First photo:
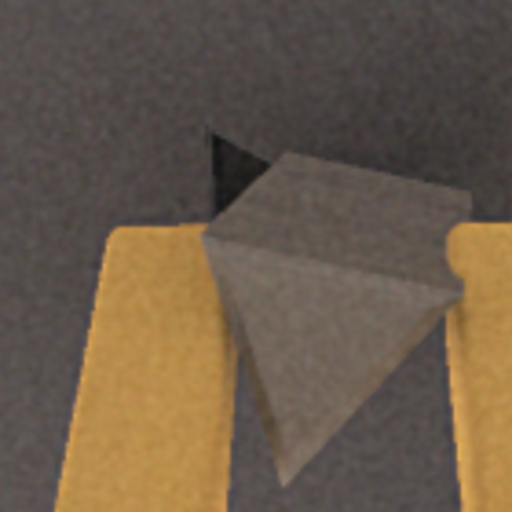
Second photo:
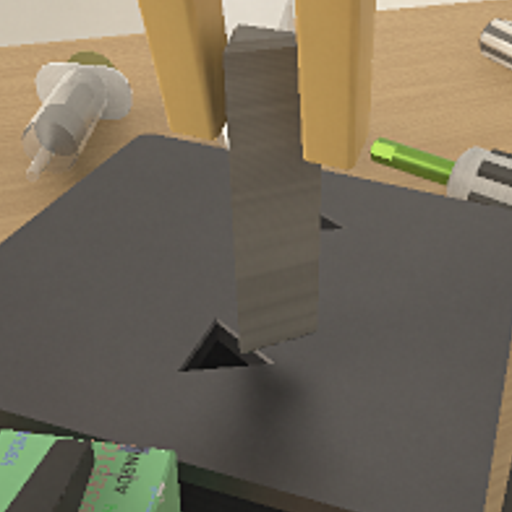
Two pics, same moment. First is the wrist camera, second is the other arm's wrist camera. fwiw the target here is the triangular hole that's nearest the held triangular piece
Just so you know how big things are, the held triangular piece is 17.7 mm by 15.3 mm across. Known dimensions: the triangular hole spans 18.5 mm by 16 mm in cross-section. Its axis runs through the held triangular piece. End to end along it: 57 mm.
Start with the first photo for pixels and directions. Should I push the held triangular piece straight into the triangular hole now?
Not yet. Swing the held triangular piece's rear end 5 degrees right and 4 degrees down in the image, pivoting on its leading end. Twist it 17 degrees clockwise, as seen from its rear end. Shift the held triangular piece 10 mm left and 2 mm down in the image. Then push it straight in.
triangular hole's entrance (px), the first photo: (268, 225)
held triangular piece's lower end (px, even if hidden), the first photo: (368, 223)
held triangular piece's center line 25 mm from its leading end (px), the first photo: (349, 265)
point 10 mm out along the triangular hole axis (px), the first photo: (265, 247)
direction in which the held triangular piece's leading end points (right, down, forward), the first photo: [0.10, -0.12, 0.99]
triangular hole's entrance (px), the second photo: (223, 349)
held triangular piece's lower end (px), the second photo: (268, 334)
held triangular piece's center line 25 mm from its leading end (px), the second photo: (265, 222)
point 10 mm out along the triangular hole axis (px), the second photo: (222, 312)
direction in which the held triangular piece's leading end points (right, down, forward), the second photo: [-0.03, 0.78, 0.63]
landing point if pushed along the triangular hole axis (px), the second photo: (267, 357)
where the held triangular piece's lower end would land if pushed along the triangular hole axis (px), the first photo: (367, 210)
